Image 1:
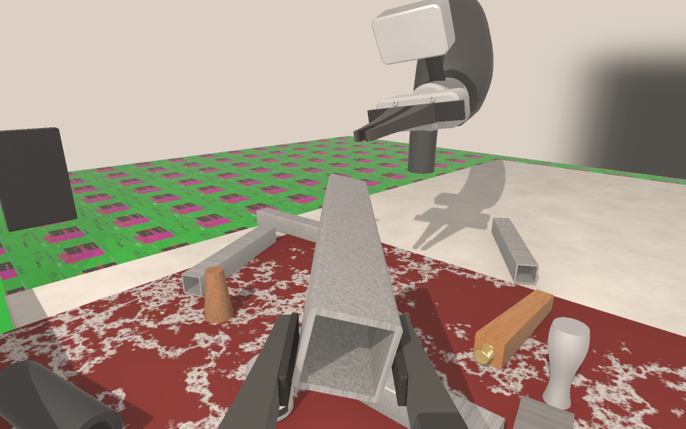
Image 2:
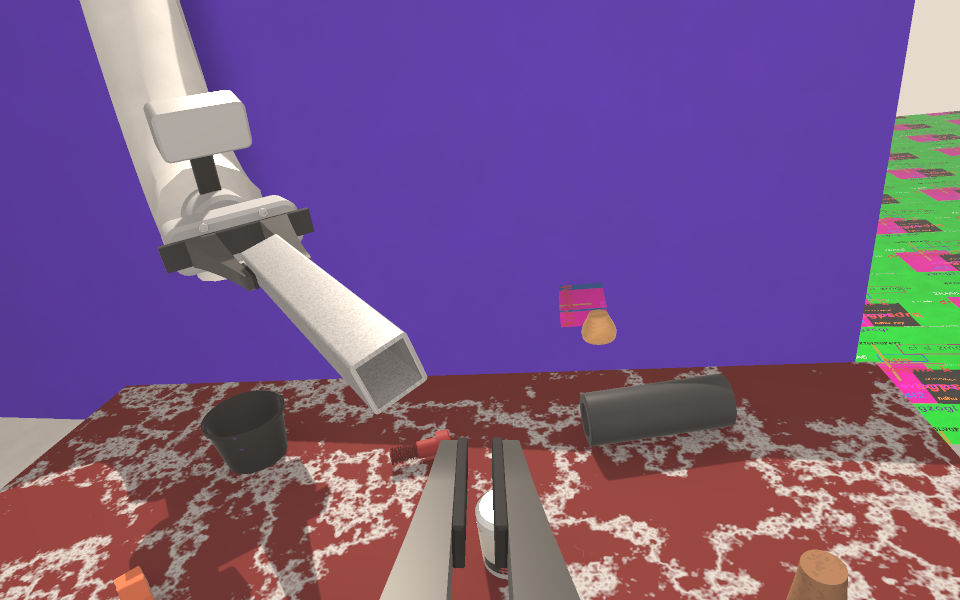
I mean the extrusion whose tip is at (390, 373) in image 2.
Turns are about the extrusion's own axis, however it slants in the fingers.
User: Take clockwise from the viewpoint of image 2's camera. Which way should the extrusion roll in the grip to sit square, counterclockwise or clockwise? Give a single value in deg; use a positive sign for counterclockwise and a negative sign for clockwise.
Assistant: -13
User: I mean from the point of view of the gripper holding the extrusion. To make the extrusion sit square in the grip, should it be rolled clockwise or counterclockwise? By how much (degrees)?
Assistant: Counterclockwise, 13 deg
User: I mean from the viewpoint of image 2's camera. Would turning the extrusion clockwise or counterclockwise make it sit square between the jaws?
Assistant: Clockwise
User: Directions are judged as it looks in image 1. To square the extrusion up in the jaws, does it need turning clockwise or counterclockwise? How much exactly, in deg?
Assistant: Counterclockwise, 13 deg
